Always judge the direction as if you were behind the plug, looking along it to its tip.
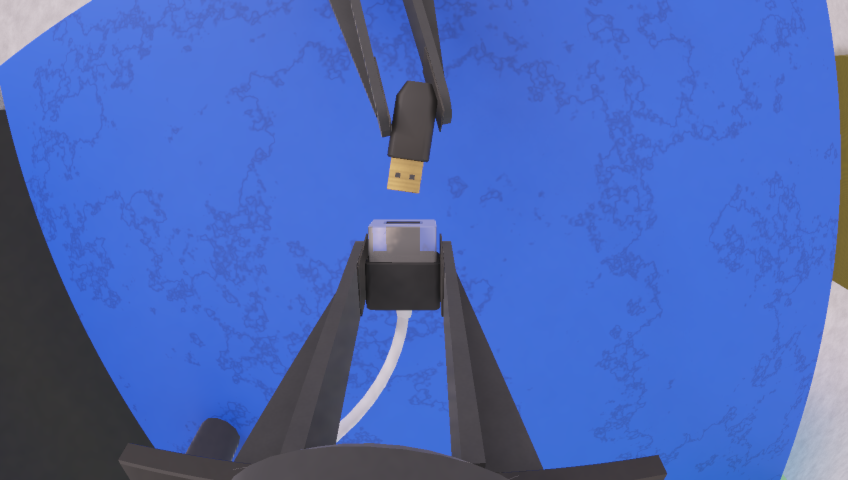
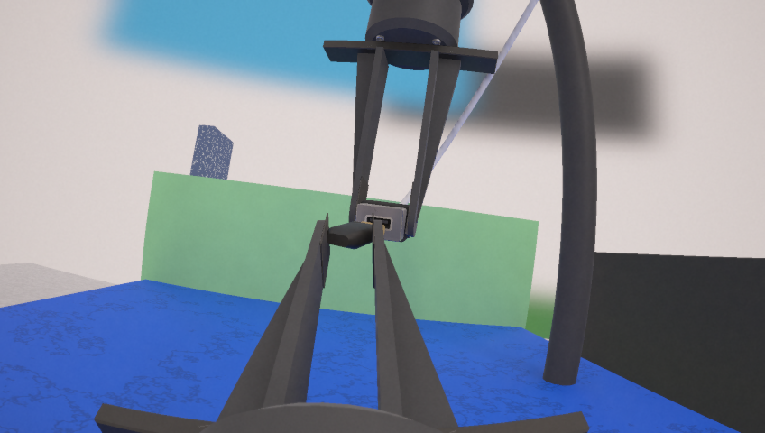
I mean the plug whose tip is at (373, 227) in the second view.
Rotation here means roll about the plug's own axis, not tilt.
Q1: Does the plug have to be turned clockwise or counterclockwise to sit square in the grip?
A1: counterclockwise
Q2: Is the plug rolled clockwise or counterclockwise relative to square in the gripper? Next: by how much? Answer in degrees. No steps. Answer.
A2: clockwise, 7.9°
